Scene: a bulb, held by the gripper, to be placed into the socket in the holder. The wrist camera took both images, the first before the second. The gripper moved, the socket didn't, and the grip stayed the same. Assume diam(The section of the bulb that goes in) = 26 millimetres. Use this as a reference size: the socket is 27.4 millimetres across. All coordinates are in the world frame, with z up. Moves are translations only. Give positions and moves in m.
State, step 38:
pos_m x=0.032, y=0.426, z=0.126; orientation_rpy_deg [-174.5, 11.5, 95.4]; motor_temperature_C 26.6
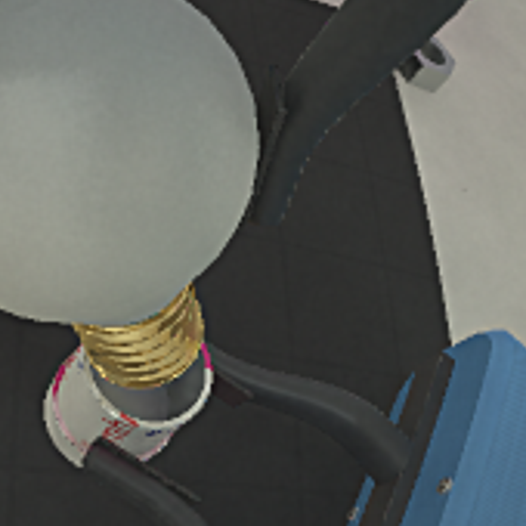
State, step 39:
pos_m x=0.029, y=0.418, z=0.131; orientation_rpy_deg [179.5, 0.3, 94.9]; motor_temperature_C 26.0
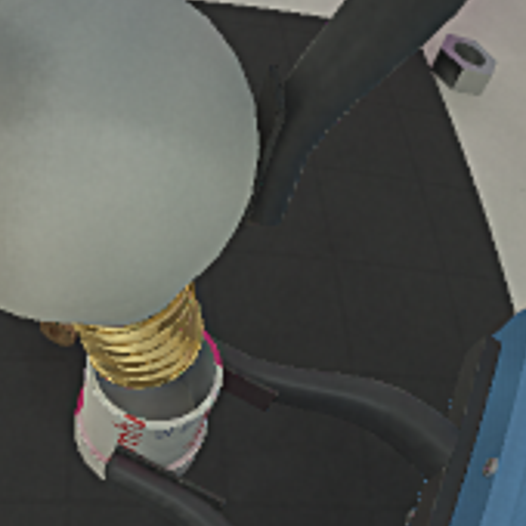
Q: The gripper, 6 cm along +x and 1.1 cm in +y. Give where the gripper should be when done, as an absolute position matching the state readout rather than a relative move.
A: x=0.089, y=0.429, z=0.131
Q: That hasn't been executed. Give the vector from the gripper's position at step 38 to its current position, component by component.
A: x=-0.003, y=-0.008, z=0.005
